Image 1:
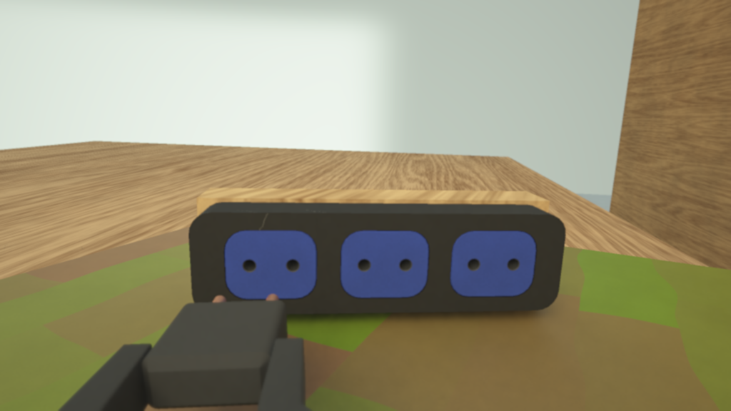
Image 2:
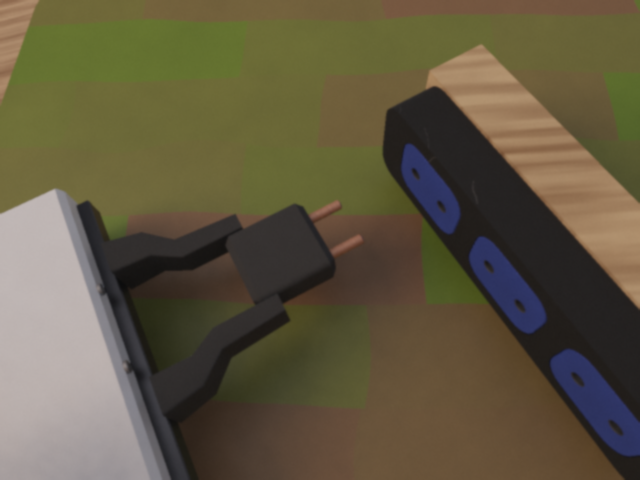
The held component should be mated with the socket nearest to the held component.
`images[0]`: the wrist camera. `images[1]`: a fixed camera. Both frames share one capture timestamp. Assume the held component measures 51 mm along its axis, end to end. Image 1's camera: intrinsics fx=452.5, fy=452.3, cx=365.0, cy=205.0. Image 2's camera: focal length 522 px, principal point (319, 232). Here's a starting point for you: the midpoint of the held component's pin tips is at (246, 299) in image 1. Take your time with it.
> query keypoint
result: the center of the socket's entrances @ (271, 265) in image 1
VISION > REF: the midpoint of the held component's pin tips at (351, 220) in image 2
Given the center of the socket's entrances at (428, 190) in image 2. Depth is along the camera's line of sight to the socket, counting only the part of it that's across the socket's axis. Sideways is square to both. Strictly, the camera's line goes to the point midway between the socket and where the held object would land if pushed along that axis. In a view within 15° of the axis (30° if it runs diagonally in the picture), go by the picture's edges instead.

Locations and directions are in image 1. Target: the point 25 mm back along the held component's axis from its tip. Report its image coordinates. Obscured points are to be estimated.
(230, 334)
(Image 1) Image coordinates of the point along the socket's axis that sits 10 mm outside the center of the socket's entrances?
(268, 273)
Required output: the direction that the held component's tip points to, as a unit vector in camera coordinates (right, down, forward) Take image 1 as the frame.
[-0.05, -0.24, 0.97]
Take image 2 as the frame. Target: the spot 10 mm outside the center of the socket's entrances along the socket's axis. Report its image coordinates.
(408, 200)
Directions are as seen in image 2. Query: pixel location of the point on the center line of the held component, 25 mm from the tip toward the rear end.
(298, 247)
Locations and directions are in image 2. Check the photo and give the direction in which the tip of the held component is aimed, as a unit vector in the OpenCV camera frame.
[0.88, -0.45, 0.14]
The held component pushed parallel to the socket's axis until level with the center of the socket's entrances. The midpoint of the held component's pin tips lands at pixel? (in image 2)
(421, 182)
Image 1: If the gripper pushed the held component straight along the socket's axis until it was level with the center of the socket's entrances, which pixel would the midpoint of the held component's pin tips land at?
(260, 266)
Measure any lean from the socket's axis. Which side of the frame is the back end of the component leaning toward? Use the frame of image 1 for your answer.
Left
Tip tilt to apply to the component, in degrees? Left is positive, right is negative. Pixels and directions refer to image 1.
+2°
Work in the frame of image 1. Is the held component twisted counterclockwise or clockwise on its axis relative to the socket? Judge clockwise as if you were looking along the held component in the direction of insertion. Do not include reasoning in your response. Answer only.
counterclockwise
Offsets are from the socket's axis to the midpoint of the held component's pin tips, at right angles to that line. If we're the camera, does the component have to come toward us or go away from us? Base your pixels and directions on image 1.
toward us
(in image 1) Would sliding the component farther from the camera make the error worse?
Yes
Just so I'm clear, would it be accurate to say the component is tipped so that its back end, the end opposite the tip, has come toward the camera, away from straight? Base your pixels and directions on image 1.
No
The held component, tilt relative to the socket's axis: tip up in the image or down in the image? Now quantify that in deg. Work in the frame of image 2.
1° down
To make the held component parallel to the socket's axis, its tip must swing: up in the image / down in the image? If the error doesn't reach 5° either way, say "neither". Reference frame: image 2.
neither
